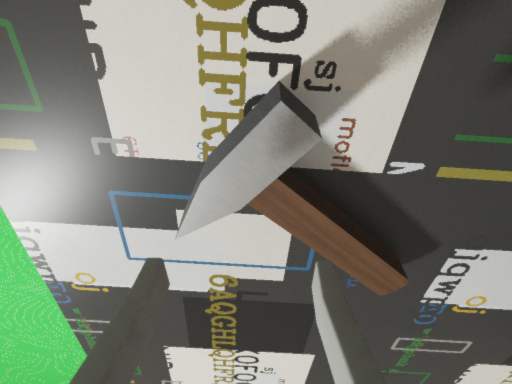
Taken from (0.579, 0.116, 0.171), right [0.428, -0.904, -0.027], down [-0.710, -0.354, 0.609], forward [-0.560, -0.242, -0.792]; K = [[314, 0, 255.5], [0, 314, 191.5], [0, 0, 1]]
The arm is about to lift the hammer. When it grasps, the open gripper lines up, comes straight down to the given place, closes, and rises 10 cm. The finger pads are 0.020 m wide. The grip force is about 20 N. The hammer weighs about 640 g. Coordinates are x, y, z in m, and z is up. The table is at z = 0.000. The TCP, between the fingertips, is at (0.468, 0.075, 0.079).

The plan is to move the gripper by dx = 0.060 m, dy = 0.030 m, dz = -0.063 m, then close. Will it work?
No.

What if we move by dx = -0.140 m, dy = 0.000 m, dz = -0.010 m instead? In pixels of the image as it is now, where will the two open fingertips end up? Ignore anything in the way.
(119, 367) and (211, 370)

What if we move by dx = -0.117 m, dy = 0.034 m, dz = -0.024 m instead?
(84, 323) and (179, 326)

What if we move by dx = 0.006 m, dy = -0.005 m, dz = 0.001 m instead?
(180, 269) and (330, 272)

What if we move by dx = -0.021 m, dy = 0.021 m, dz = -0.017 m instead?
(126, 256) and (255, 258)

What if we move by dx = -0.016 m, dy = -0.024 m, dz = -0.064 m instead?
(219, 218) and (320, 220)

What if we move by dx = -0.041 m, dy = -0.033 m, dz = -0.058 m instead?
(216, 252) and (312, 254)
